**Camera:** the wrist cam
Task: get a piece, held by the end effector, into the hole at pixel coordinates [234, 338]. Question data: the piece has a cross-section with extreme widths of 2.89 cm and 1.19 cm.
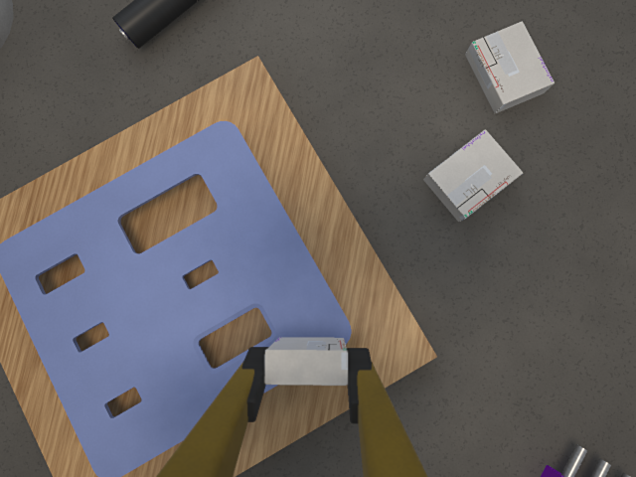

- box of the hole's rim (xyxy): [195, 306, 273, 371]
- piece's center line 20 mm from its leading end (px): (308, 359)
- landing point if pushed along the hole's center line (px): (311, 349)
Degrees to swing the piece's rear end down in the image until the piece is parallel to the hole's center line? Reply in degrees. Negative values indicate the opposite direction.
0.0
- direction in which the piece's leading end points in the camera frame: [0.03, 0.12, 0.99]
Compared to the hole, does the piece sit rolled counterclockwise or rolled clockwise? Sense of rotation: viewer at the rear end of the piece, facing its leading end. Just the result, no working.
clockwise
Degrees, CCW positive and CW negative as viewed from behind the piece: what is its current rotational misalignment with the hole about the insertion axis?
-30.2°
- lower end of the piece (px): (310, 351)
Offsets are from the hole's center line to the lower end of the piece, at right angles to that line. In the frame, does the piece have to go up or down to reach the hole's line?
It has to go up in the frame.
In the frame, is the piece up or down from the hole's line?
It's down from the line in the frame.
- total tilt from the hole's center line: 0.0°
